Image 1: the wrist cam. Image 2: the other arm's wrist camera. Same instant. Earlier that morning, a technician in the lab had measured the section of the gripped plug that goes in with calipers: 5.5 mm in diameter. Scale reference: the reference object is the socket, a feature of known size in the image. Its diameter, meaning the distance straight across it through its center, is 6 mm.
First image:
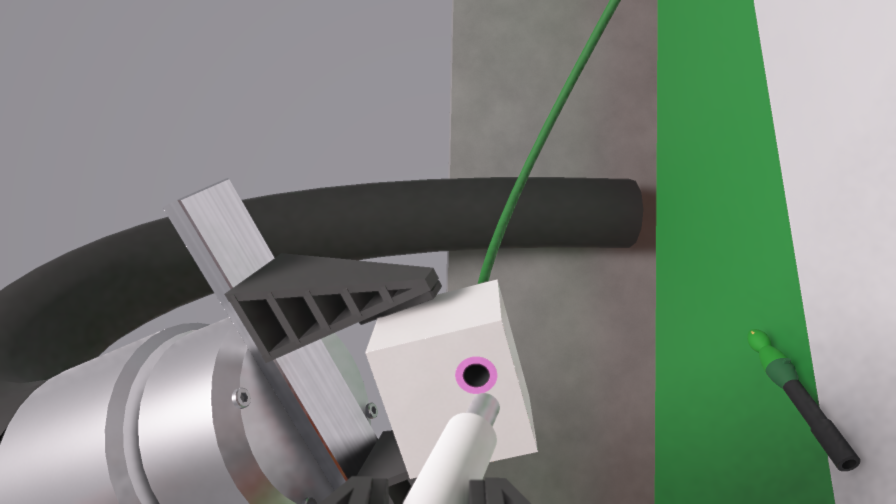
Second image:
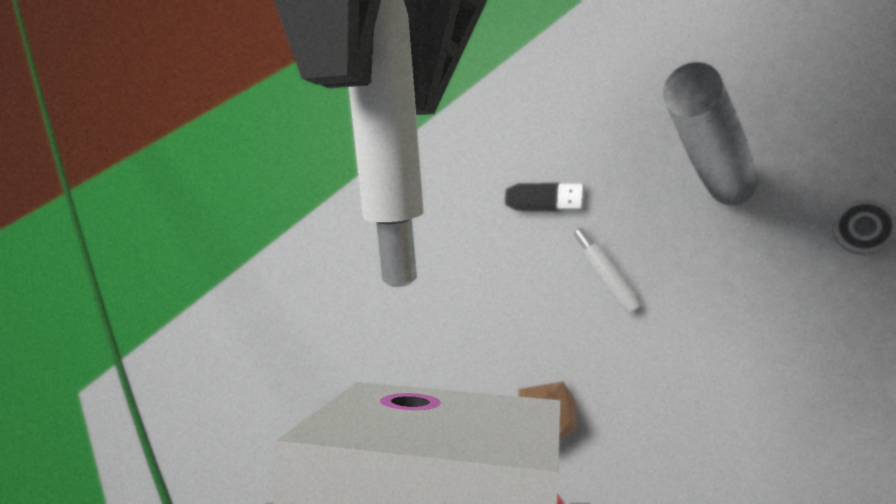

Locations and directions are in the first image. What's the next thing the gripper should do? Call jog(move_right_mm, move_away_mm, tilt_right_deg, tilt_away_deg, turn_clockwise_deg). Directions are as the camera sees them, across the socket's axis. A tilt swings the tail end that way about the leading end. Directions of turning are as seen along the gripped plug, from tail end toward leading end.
jog(-2.1, 3.7, 16, 0, 0)
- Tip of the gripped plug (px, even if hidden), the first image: [486, 403]
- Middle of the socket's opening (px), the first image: [476, 375]
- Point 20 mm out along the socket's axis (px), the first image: [476, 427]
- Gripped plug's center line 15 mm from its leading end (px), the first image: [464, 449]
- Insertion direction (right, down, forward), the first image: [0.04, -0.31, 0.95]
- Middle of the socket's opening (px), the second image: [410, 401]
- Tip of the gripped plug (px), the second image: [400, 282]
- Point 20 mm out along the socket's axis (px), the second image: [415, 271]
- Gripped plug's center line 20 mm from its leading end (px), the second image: [388, 155]
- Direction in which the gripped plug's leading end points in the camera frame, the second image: [0.07, 0.96, 0.29]
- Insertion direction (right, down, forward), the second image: [-0.04, 1.00, 0.05]
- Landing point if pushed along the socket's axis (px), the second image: [395, 394]
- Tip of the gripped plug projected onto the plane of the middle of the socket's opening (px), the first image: [485, 360]

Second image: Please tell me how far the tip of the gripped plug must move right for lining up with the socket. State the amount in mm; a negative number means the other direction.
2.3

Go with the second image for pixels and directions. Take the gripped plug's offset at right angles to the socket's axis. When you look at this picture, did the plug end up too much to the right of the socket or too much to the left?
left
